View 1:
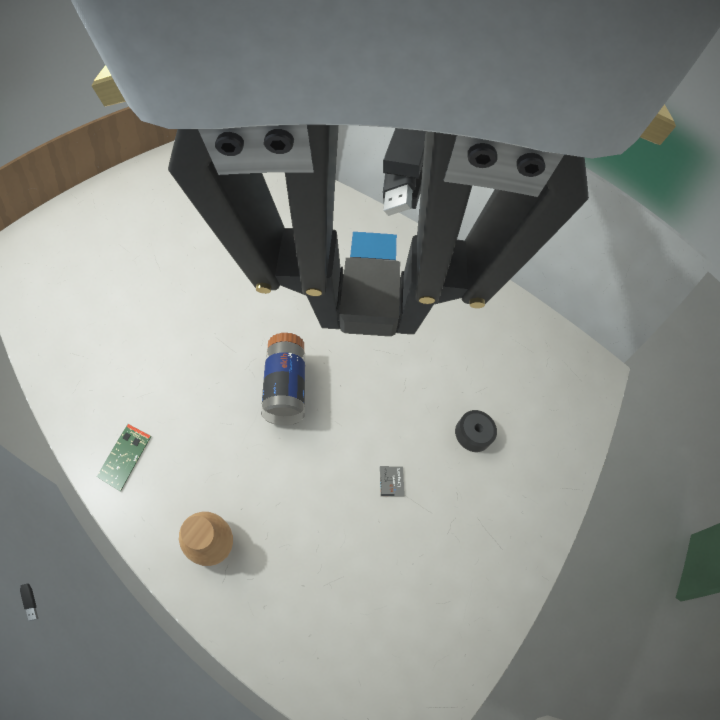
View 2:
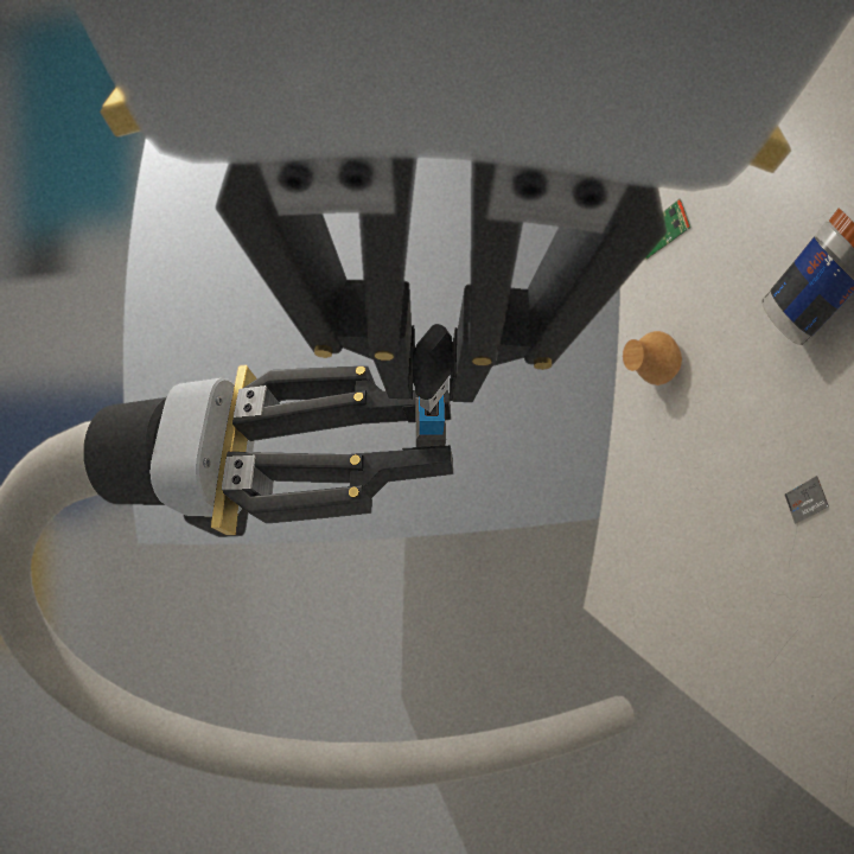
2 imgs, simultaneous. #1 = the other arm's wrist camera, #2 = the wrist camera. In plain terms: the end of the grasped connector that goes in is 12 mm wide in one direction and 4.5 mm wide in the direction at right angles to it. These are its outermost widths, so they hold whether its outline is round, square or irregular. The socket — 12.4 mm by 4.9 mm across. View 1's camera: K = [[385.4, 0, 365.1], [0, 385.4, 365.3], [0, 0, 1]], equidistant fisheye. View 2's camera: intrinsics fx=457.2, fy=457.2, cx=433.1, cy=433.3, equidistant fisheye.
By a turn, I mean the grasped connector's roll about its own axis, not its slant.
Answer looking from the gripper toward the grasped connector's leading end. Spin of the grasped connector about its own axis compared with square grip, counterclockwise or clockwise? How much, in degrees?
Clockwise, 32 degrees
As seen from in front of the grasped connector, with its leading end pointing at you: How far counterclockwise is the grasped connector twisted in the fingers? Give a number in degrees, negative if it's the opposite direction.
32
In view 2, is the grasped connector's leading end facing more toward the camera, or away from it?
Away
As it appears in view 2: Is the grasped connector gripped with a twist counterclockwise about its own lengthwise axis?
No
